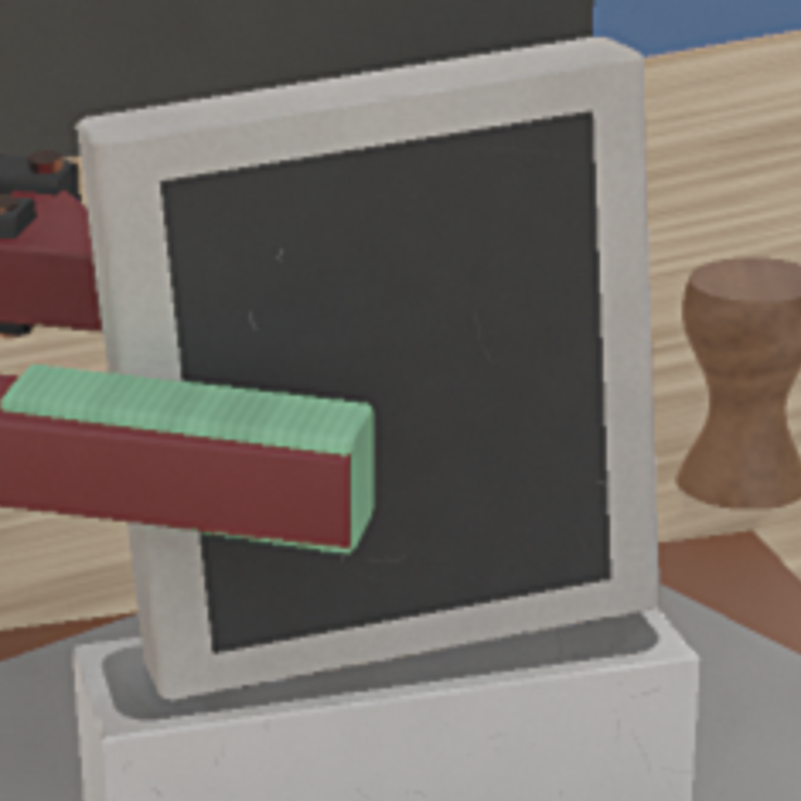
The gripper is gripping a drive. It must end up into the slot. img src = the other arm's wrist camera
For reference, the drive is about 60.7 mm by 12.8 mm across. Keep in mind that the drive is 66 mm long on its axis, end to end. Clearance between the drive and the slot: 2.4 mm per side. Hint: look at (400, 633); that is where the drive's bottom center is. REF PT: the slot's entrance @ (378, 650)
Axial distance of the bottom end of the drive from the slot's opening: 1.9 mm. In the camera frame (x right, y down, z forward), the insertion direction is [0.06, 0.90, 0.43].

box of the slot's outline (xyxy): [101, 587, 658, 718]
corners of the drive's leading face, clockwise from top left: (141, 657), (623, 567), (665, 608), (162, 703)
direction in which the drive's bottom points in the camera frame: [0.12, 0.92, 0.38]
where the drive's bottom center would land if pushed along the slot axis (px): (400, 646)

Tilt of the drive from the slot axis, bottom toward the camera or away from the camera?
toward

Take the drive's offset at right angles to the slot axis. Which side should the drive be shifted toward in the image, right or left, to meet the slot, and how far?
Left, 2.6 mm

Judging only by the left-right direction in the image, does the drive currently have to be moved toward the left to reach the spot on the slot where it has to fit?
Yes

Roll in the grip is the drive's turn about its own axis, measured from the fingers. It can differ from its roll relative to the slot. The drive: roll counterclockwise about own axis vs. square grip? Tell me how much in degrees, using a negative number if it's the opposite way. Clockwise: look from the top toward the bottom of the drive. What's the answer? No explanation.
32

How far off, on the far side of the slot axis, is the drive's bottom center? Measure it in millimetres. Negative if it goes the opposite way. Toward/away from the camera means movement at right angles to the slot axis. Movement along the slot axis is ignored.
0.9

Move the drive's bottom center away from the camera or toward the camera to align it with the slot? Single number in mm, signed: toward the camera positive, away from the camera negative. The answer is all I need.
0.9

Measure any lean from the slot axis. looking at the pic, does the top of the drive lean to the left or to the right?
left

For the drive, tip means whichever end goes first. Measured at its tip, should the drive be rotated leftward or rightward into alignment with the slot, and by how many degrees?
Leftward, 4°
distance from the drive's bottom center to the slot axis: 2.7 mm
